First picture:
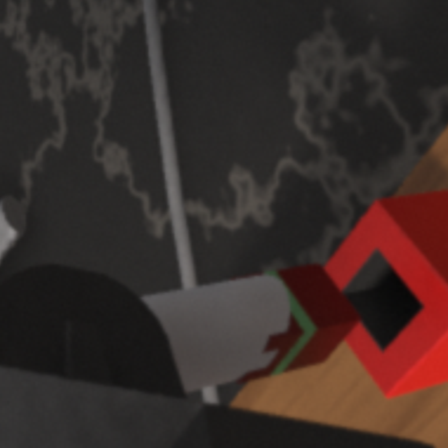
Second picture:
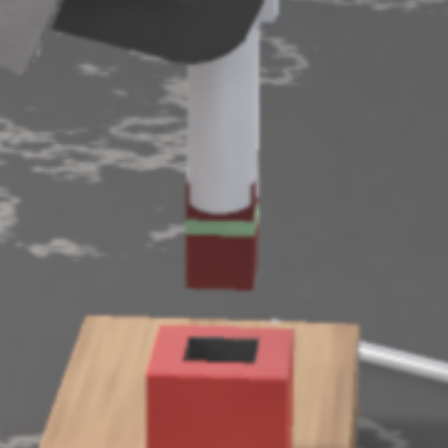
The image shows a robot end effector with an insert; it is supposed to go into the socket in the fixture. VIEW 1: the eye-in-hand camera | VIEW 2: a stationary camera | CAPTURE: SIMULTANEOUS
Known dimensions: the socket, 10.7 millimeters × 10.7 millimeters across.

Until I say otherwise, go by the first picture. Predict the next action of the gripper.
It's lined up and straight, so slide it straight in.

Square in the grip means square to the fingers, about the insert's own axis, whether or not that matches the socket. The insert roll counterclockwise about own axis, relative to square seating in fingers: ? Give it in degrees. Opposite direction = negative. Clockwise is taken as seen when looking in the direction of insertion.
0

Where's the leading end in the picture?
(324, 312)

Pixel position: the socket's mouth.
(379, 300)

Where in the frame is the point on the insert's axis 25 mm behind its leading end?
(183, 342)

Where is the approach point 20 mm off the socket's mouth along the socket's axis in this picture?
(278, 321)

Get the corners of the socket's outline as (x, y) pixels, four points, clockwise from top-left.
(376, 249), (423, 306), (382, 350), (340, 294)

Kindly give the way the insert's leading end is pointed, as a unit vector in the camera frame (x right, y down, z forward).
[0.87, -0.09, 0.49]

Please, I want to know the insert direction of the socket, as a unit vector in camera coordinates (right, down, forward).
[0.87, -0.09, 0.49]

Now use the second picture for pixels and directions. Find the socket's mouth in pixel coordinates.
(221, 349)

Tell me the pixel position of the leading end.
(222, 279)

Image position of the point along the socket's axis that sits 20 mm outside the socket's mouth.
(222, 225)

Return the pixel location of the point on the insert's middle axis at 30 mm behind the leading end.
(223, 86)

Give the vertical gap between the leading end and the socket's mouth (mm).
11.4 mm

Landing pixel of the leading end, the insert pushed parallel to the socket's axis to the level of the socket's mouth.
(221, 349)

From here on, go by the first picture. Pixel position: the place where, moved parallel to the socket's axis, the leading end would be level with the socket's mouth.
(379, 300)

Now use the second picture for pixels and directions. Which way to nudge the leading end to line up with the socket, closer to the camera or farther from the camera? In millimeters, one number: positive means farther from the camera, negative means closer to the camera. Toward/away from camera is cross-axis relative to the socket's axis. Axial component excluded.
0.0
